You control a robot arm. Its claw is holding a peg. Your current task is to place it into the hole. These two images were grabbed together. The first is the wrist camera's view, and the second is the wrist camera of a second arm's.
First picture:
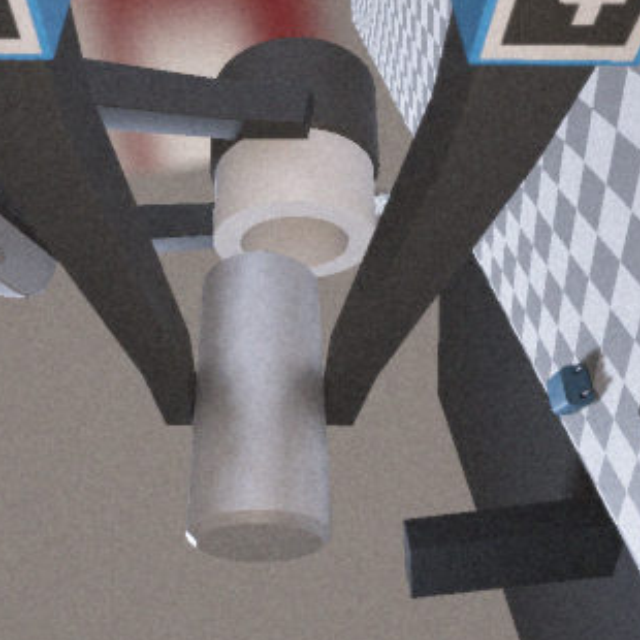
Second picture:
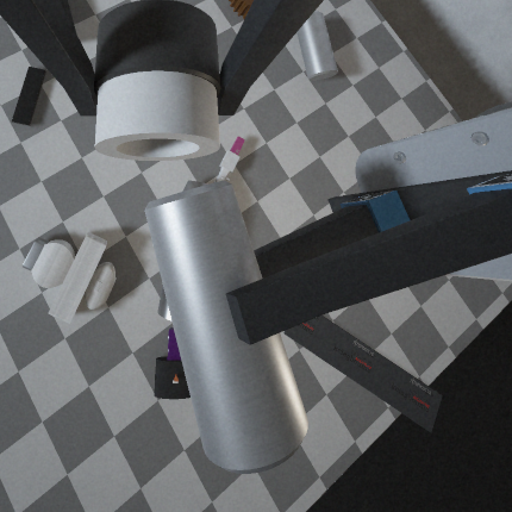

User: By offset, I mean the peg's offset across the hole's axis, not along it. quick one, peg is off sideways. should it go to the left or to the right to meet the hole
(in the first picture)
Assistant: to the right

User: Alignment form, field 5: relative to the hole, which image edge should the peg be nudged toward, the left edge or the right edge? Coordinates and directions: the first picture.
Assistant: Right edge

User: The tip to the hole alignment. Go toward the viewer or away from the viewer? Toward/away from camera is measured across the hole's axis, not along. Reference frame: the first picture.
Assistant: away

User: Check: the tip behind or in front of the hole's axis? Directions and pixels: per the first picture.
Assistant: in front

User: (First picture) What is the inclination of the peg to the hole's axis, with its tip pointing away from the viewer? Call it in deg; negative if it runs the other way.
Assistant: 15

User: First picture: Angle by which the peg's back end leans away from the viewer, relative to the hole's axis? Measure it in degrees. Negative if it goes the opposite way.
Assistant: -15
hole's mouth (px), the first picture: (294, 244)
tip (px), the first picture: (260, 285)
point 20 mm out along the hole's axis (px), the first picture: (295, 318)
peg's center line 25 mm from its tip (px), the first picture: (260, 374)
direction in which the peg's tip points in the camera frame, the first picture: [0.00, -0.85, 0.53]
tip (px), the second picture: (186, 191)
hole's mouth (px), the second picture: (157, 149)
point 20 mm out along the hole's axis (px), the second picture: (158, 212)
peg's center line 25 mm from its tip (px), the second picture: (212, 280)
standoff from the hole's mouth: 14.4 mm
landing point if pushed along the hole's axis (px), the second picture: (185, 144)
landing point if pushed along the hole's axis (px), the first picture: (261, 230)

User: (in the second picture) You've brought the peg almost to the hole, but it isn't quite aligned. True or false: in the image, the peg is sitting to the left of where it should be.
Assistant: False

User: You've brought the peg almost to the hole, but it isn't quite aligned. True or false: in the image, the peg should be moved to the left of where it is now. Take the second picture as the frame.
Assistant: True

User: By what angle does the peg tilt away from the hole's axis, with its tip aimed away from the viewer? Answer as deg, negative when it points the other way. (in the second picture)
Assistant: -5

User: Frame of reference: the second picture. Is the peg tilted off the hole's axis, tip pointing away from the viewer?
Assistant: no
